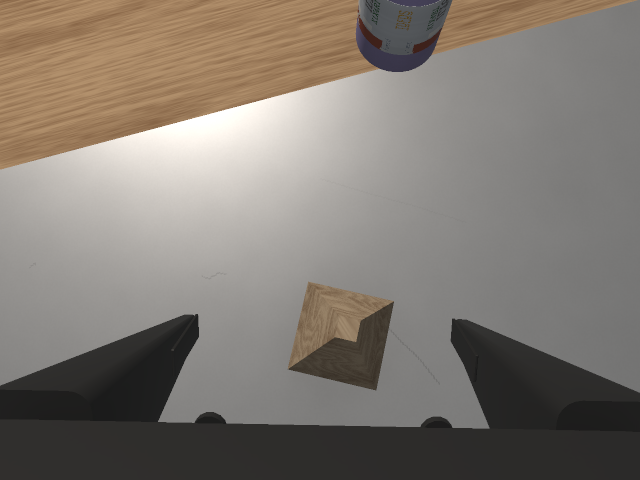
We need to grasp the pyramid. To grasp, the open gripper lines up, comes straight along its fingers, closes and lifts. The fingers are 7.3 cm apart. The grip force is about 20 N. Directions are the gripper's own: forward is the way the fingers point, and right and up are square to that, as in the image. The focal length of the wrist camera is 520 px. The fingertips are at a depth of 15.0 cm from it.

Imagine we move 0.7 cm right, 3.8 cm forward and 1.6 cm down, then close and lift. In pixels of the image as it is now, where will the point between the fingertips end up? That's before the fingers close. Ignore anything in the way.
(344, 328)

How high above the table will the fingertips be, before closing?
3.5 cm

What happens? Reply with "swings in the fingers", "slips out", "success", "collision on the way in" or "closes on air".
success

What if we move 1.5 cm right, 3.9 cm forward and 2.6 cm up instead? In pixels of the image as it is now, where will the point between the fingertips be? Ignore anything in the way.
(369, 214)

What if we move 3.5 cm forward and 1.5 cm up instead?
(325, 246)

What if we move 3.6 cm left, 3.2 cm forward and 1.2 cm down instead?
(222, 322)
